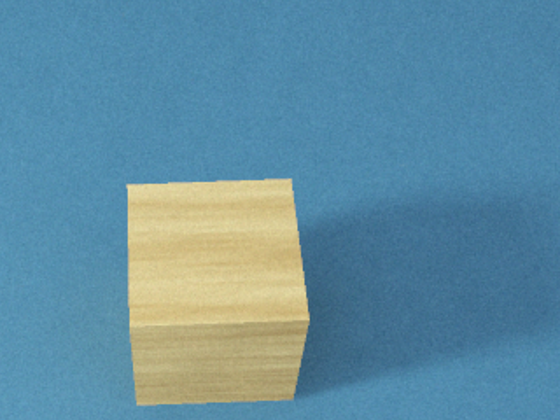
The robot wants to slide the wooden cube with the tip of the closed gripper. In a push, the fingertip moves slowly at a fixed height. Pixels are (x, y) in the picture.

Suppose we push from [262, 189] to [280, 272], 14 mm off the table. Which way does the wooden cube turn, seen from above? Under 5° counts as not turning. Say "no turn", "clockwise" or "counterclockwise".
clockwise
